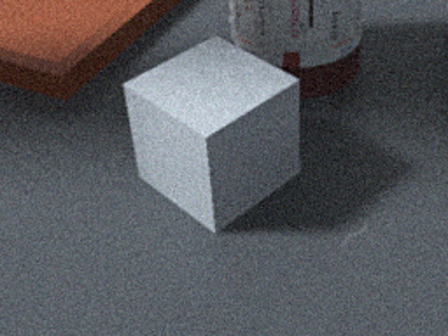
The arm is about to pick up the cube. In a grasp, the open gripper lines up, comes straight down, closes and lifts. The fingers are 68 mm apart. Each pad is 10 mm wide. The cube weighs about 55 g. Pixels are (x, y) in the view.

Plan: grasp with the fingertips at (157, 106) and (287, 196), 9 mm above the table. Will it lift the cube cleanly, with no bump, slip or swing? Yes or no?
Yes
